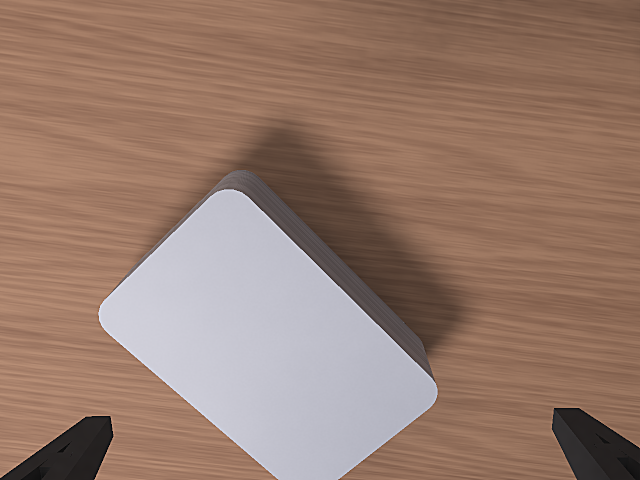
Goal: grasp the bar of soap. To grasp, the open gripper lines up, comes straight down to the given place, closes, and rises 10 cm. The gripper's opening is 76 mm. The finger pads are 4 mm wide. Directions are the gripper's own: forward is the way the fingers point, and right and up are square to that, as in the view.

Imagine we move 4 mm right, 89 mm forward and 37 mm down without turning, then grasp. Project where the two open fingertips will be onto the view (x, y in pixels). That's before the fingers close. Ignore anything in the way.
(226, 360) and (456, 356)

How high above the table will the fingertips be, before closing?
7 mm

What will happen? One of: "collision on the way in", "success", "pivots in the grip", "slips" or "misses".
collision on the way in
